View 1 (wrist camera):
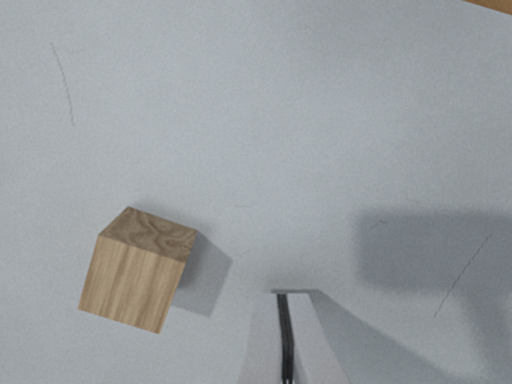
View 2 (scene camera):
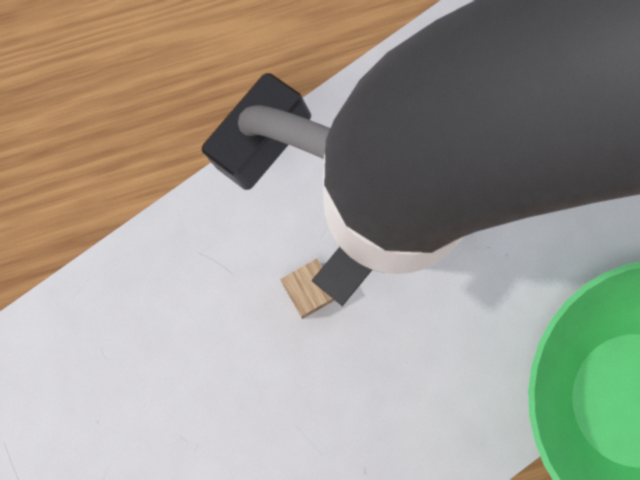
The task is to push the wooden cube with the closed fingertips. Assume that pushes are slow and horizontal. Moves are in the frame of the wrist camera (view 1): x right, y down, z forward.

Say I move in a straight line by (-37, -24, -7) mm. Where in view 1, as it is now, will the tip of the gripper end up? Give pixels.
(170, 244)

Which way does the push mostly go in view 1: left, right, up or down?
left

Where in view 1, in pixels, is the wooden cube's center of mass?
(142, 266)

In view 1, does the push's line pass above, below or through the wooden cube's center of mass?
Above it

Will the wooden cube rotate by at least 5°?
Yes.
